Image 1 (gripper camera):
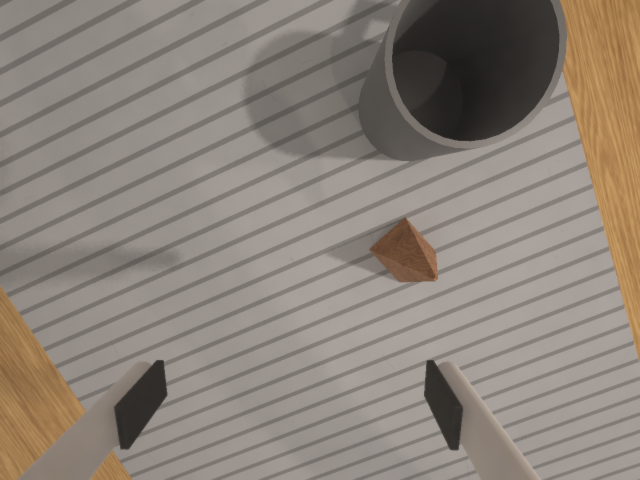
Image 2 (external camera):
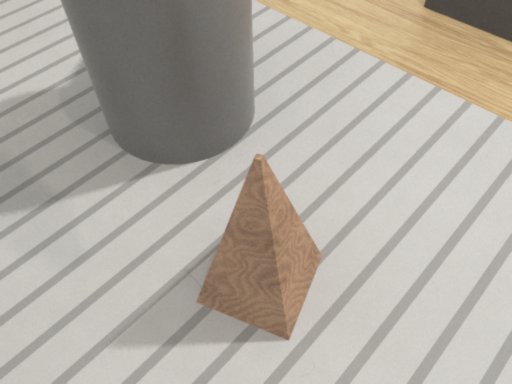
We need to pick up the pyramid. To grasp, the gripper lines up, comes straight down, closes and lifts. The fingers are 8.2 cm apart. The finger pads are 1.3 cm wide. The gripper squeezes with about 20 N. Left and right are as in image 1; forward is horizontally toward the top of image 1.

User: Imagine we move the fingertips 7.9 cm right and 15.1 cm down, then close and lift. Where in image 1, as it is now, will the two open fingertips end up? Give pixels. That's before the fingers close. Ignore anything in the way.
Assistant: (358, 257) and (459, 257)

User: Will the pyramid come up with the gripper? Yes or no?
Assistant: Yes

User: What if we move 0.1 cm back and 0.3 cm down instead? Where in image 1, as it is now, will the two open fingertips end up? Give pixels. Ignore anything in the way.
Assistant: (170, 375) and (421, 375)

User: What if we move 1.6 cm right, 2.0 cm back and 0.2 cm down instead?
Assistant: (223, 426) and (466, 426)

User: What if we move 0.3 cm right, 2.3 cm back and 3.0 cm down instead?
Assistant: (214, 379) and (405, 380)
